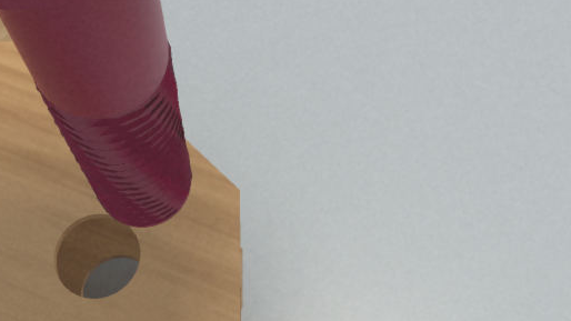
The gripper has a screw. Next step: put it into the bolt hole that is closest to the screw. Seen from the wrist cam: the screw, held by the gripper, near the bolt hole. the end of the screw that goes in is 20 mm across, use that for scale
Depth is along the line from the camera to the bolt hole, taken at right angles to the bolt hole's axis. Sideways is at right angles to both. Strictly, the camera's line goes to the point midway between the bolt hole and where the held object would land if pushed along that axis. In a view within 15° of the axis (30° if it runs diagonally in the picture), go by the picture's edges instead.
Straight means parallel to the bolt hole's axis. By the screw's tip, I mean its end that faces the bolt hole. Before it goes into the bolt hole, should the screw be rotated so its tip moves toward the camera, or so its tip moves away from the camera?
It should be rotated so its tip moves toward the camera.
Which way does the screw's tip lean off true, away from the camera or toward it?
Away
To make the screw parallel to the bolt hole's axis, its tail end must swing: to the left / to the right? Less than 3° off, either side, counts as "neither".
neither
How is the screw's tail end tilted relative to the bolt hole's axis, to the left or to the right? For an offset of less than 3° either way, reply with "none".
none
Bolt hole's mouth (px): [97, 255]
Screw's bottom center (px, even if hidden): [144, 182]
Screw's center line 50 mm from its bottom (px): [107, 75]
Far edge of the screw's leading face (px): [127, 144]
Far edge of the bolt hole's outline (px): [81, 218]
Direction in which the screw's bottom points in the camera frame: [0.02, 0.41, 0.91]
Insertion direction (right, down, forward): [0.02, 0.44, 0.90]
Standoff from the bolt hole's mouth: 36 mm
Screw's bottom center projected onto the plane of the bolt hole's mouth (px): [160, 234]
